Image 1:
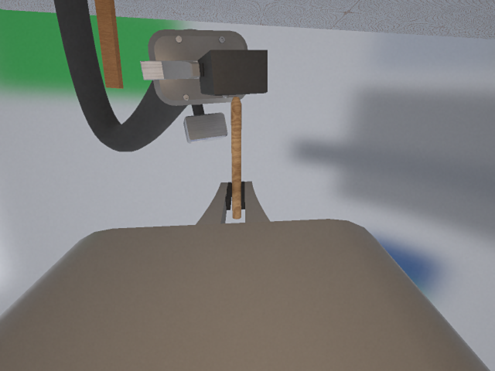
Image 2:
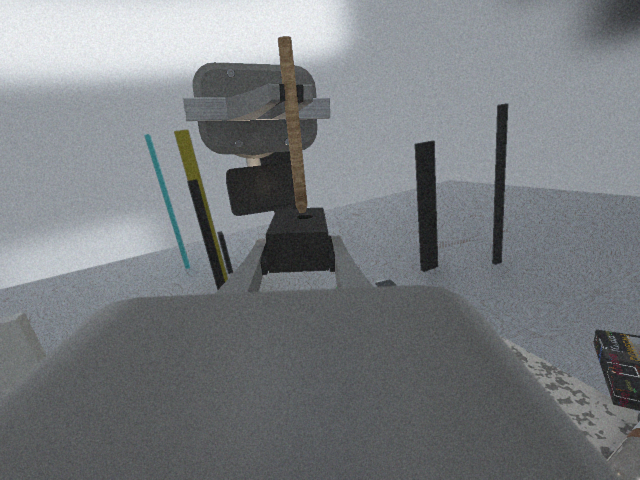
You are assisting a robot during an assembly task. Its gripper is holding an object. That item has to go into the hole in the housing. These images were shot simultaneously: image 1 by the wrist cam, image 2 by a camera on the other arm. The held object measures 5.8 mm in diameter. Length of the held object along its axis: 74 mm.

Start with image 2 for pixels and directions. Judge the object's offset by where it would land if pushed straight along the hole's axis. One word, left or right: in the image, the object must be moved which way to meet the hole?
right
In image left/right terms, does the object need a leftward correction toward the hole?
No
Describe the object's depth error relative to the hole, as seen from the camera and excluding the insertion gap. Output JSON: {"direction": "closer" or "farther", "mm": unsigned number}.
{"direction": "farther", "mm": 3.2}
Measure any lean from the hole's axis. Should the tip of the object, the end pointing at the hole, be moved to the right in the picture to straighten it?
No
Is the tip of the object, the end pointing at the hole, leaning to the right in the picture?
Yes
